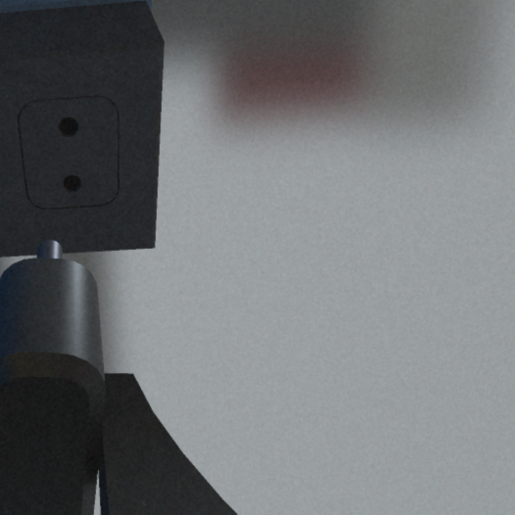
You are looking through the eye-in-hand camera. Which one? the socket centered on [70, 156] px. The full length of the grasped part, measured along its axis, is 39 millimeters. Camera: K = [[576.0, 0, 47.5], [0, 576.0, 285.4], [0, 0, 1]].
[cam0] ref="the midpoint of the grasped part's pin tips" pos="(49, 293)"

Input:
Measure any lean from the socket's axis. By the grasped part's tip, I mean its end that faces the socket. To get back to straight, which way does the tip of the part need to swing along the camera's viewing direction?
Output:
Toward the camera

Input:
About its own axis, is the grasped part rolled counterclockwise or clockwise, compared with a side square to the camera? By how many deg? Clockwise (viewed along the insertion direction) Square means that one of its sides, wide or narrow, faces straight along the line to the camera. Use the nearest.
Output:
1° counterclockwise

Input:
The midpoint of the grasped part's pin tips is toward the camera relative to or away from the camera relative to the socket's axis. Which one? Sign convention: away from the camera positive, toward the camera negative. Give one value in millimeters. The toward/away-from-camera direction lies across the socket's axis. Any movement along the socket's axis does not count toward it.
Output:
-13

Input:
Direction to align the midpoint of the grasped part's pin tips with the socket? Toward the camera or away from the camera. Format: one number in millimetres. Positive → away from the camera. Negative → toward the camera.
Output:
13

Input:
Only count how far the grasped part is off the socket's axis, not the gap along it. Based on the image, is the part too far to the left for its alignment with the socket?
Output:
Yes

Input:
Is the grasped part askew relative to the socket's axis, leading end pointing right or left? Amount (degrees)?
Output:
1° right

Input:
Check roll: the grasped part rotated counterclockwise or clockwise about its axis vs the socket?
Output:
Clockwise

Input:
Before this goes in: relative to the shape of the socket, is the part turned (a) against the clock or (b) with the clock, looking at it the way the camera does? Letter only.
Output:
b
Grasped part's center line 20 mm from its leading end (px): (45, 367)
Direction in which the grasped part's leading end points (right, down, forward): [0.03, -0.56, 0.83]
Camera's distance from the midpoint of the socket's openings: 18.0 cm
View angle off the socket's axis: 27°
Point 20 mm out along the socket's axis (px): (71, 190)
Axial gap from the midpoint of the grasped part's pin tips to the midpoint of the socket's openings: 79 mm
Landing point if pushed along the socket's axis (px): (52, 115)
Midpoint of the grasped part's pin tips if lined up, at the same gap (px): (77, 343)
